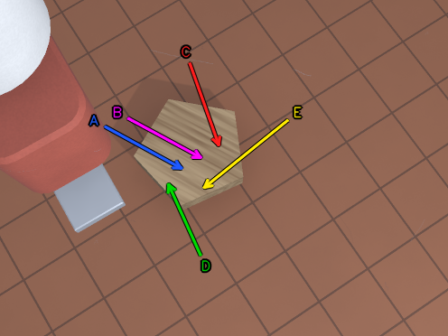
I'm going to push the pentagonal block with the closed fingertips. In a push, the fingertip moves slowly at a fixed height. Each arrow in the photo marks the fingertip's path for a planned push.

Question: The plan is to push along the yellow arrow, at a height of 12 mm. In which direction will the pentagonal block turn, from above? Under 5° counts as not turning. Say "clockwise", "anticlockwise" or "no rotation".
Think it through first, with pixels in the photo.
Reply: The push goes from (287, 120) to (204, 187).
In the photo, it goes mostly left.
The center of mass is at (192, 152).
The push's line passes below the center of mass.
Pushing left, below the center of mass, turns it clockwise.
Answer: clockwise
